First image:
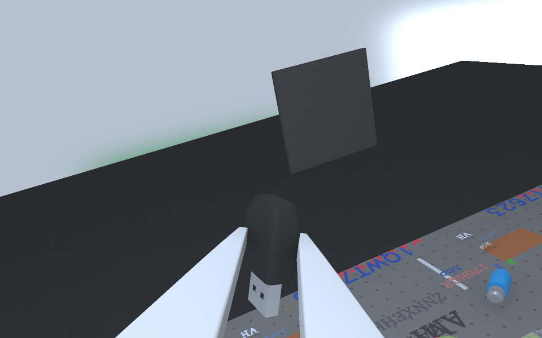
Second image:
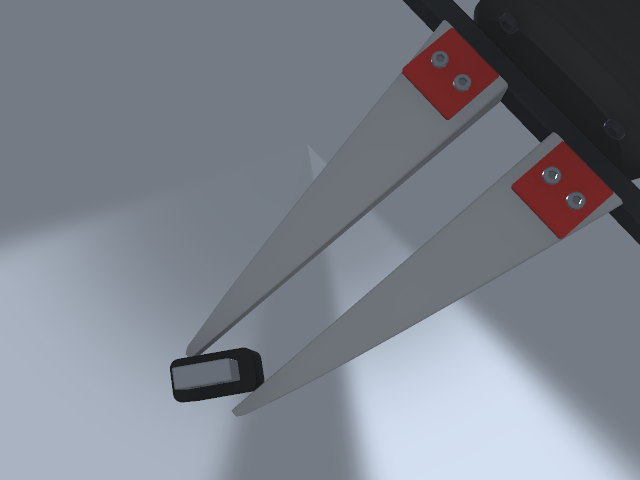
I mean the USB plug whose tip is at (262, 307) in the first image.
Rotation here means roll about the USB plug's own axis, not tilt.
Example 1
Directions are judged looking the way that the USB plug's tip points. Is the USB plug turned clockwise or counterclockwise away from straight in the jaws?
counterclockwise

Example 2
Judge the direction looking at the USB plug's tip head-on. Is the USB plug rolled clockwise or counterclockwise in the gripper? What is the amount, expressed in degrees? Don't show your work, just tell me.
31° clockwise

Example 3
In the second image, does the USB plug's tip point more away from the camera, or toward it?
toward

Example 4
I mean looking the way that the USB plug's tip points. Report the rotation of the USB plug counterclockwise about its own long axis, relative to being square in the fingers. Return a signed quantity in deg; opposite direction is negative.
+31

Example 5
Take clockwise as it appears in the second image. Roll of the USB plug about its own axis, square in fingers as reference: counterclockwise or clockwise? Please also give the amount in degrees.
31° clockwise
